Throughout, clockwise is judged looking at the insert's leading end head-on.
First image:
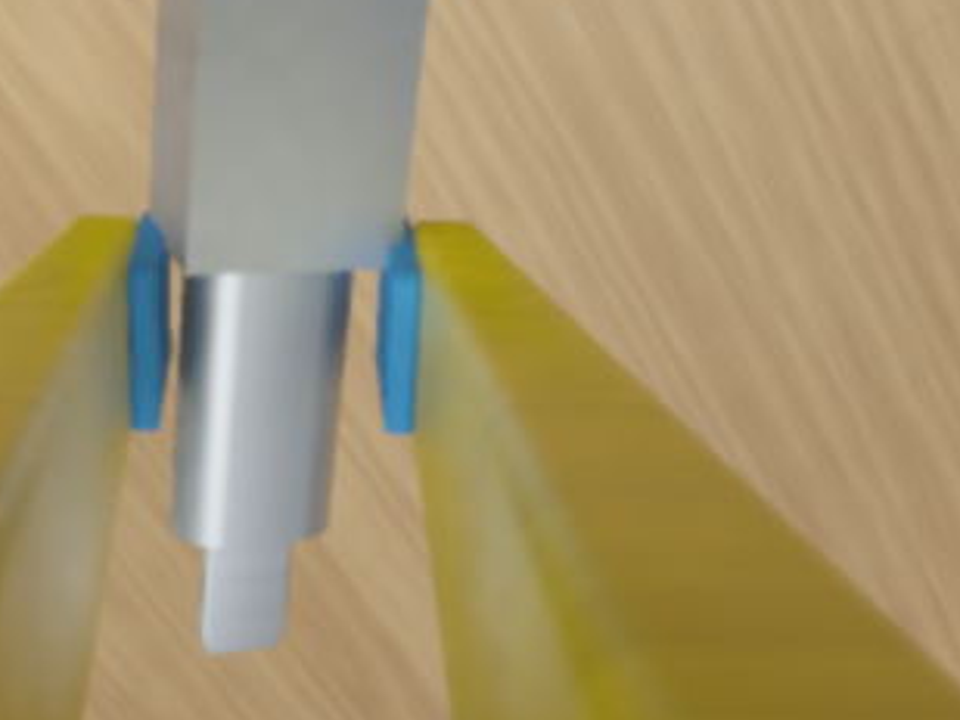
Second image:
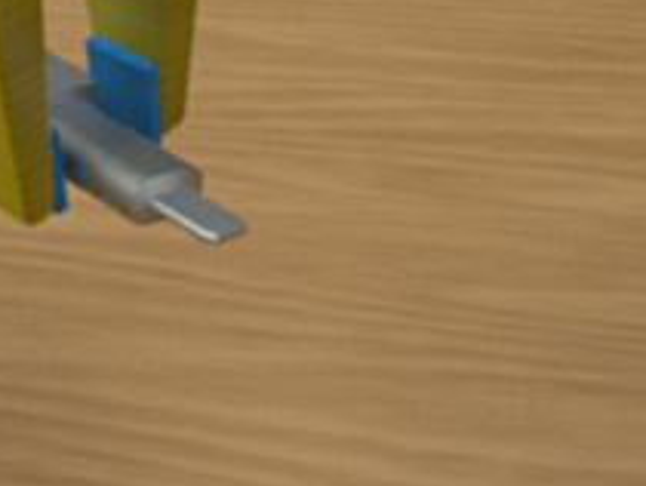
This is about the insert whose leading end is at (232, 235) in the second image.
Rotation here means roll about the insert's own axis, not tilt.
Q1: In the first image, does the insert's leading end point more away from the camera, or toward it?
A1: Away
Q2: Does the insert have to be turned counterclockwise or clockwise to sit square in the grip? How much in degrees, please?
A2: Counterclockwise, 18 degrees
